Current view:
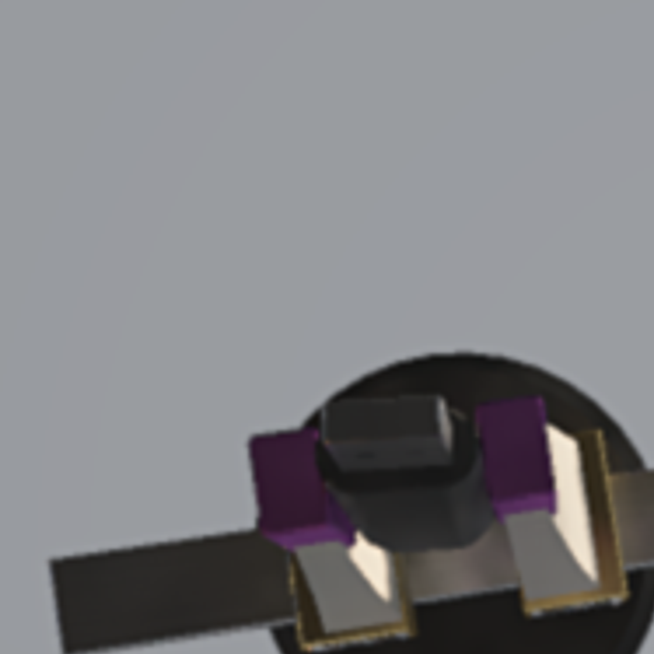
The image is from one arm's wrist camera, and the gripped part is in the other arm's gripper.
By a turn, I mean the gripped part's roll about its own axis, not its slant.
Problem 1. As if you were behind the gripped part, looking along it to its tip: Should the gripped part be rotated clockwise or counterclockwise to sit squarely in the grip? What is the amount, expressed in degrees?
4.8 degrees clockwise
